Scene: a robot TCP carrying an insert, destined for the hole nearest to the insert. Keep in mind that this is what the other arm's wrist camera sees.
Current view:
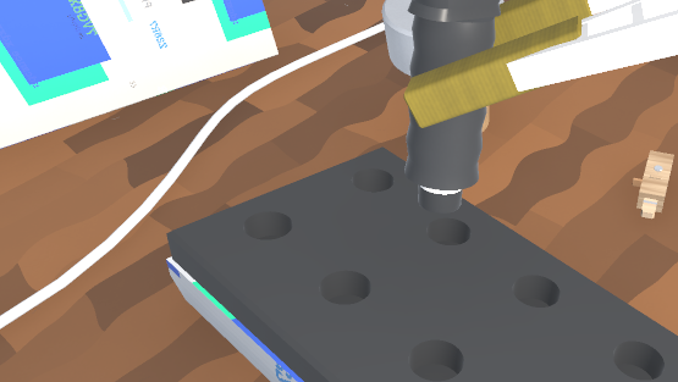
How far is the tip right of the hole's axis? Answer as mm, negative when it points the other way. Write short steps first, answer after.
Tip at [439, 203], hole at [448, 231]
Gap along the axis ≈ 15.9 mm
Pushed straight in, it lands at [435, 250]
Its miss has a component of 11.5 px left
Scale that way ≈ 3.54 px/mm
Offset = 11.5 / 3.54 = 3.2 mm
So: -3.2
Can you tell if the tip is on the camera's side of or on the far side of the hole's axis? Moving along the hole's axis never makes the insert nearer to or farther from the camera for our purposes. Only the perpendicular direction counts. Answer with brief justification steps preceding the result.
Tip at [439, 203], hole at [448, 231]
Gap along the axis ≈ 15.9 mm
Pushed straight in, it lands at [435, 250]
Its miss has a component of 19.7 px towards the camera
Scale that way ≈ 2.17 px/mm
Offset = 19.7 / 2.17 = 9.1 mm
So: Camera's side
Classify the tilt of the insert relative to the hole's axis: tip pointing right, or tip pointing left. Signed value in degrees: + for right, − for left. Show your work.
Tip at [439, 203]
50 mm back along its center line: [456, 6]
If it were straight, that would be at [453, 15]
The difference has a component of 1.3 px right
At about 4.56 px/mm, that's 1.3 / 4.56 = 0.3 mm
Its rear end leans asin(0.3 / 50) = 0° that way
So: 0
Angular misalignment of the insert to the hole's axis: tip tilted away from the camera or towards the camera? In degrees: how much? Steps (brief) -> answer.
Tip at [439, 203]
50 mm back along its center line: [456, 6]
If it were straight, that would be at [453, 15]
The difference has a component of 10.7 px away from the camera
At about 1.66 px/mm, that's 10.7 / 1.66 = 6.4 mm
Its rear end leans asin(6.4 / 50) = 7° that way, so its tip points towards the camera
So: Towards, 7 deg
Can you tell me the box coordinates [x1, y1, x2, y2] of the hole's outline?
[426, 218, 471, 245]
